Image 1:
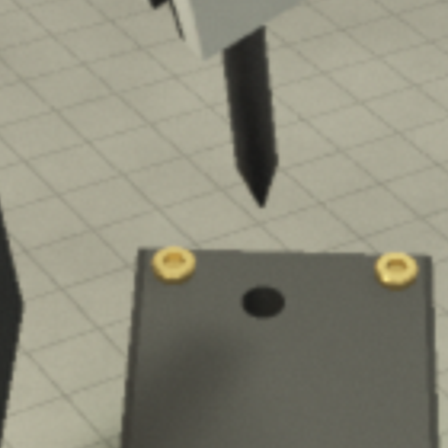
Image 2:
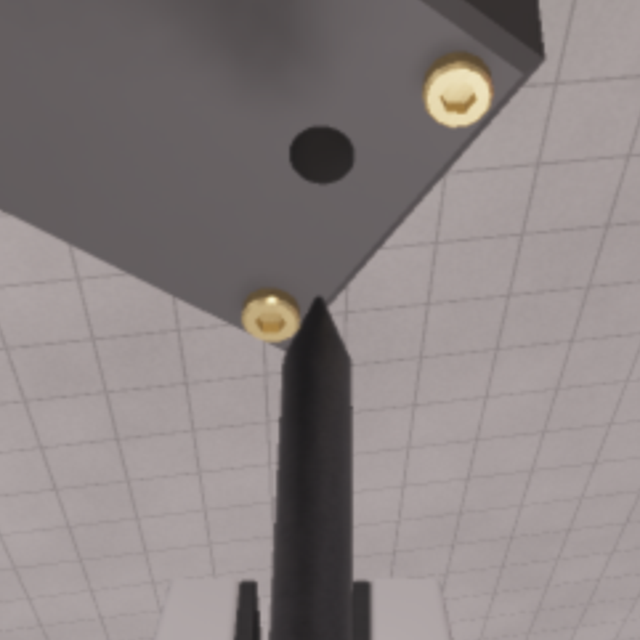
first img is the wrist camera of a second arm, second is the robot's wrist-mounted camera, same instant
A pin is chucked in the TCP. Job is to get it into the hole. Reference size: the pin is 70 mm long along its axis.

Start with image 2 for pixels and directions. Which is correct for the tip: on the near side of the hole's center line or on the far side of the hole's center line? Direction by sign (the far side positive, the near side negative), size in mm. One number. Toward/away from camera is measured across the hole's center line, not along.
-0.6
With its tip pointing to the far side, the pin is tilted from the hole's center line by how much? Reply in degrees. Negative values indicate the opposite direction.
+6
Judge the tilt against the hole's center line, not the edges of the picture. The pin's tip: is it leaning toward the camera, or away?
away
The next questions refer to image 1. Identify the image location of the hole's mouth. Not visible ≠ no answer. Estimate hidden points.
[263, 302]
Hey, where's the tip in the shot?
[261, 205]
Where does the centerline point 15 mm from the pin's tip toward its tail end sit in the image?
[253, 128]
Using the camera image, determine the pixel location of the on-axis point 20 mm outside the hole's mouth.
[265, 201]
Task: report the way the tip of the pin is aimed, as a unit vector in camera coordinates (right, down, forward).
[0.00, 0.68, 0.73]
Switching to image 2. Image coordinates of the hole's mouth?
[322, 155]
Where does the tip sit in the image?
[318, 299]
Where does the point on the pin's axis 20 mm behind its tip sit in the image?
[314, 467]
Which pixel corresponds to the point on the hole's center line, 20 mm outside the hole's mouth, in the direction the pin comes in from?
[318, 310]
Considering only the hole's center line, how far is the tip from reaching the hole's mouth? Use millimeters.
19.3 mm
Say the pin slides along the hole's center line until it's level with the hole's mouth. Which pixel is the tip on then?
[322, 150]
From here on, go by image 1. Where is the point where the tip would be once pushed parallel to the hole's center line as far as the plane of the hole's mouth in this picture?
[259, 303]
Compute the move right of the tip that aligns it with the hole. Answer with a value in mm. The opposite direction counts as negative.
+0.5
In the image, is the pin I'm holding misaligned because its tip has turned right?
Yes
